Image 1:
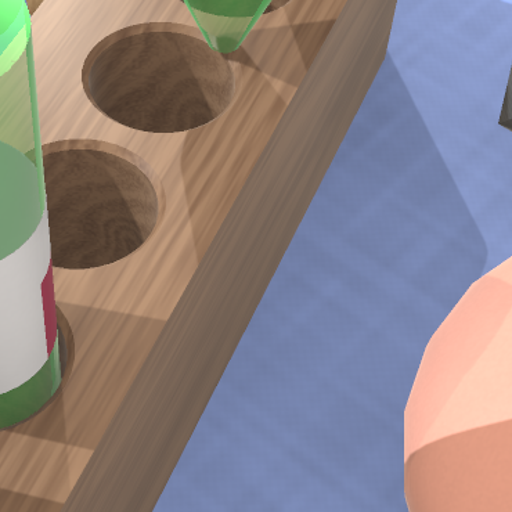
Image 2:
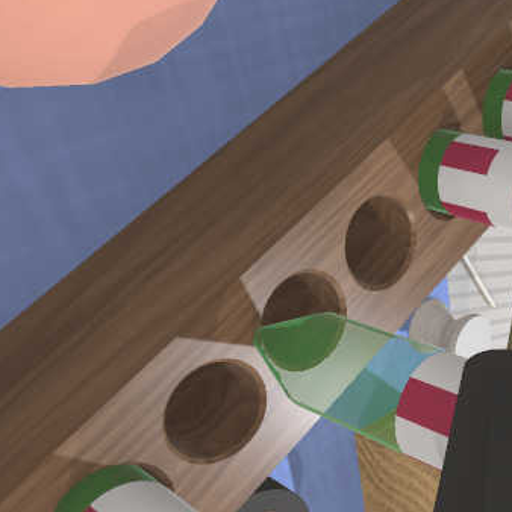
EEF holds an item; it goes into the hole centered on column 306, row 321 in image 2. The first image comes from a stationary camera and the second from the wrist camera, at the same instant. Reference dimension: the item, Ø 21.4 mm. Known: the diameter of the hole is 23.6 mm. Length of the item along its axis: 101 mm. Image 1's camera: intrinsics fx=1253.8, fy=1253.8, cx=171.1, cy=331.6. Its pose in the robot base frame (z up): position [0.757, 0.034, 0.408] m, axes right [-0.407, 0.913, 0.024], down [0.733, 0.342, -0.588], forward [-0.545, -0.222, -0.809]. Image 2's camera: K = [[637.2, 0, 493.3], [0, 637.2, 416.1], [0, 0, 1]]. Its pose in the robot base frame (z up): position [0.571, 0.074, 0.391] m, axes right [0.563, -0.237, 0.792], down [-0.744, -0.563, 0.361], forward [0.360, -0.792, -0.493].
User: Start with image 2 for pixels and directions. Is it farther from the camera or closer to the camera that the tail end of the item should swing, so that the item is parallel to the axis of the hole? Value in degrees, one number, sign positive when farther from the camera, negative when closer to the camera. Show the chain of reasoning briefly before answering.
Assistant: Tip at x=262, y=337
50 mm back along its center line: x=431, y=405
If it were straight, that would be at x=423, y=416
The difference has a component of 3.0 px farther from the camera
At about 3.02 px/mm, that's 3.0 / 3.02 = 1.0 mm
Its tail end leans asin(1.0 / 50) = 1° that way, so its tip points closer to the camera
=> -1

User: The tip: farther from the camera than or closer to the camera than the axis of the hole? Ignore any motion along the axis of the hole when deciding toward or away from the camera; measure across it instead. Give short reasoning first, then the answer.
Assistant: Image 2: tip at x=262, y=337, hole at x=306, y=321
Image 1: tip at x=224, y=41, hole at x=162, y=75
Let g be the gap along the axis, d the offset away from image 2's camera, and s the offset downward in image 2
s ≈ 7.8 mm
In image 2 it looks -7.2 mm out along the axis: 0.67 g + 0.74 d - 0.03 s = -7.2
In image 1 it looks 10.0 mm across the axis (right is positive): -1.0 d = 10.0
Solving: g = 0.6 mm, d = -10.0 mm
=> Closer

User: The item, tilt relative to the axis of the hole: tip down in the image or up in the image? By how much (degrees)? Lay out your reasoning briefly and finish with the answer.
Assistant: Tip at x=262, y=337
50 mm back along its center line: x=431, y=405
If it were straight, that would be at x=423, y=416
The difference has a component of 13.4 px up in the image
At about 5.22 px/mm, that's 13.4 / 5.22 = 2.6 mm
Its tail end leans asin(2.6 / 50) = 3° that way, so its tip points down in the image
=> 3° down
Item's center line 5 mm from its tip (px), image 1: x=225, y=18
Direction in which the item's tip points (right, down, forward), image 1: [0.00, 0.55, 0.84]
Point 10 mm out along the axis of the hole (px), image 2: x=333, y=333
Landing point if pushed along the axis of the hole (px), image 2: x=261, y=337
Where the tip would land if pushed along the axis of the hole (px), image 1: x=223, y=44
